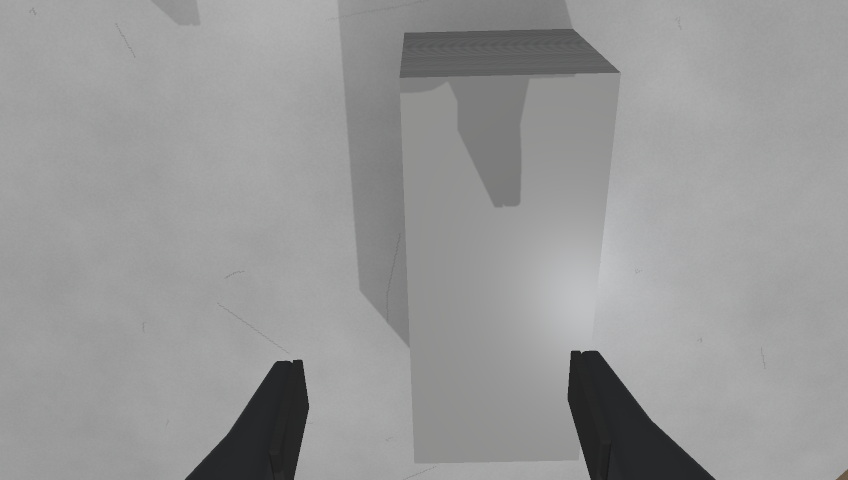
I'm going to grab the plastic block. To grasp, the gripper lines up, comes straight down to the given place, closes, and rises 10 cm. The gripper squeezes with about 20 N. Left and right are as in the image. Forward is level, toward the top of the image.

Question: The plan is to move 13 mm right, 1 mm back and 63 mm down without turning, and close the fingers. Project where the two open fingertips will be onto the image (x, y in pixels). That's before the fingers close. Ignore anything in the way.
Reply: (377, 253) and (570, 246)

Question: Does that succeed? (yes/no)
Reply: no

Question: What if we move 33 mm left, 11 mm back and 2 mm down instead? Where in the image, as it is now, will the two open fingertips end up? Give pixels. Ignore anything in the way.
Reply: (174, 416) and (425, 408)

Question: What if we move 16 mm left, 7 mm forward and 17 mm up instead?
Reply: (210, 406) and (506, 397)

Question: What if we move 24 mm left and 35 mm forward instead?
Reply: (173, 246) and (466, 236)
